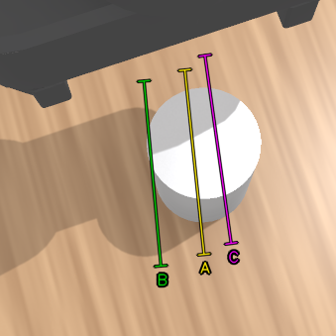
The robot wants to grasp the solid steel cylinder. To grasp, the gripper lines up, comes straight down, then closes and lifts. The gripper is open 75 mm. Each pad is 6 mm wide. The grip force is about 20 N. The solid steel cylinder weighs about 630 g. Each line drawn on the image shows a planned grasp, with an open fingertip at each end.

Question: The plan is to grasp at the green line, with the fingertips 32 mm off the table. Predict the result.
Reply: A finger catches its edge, and pushes it aside.
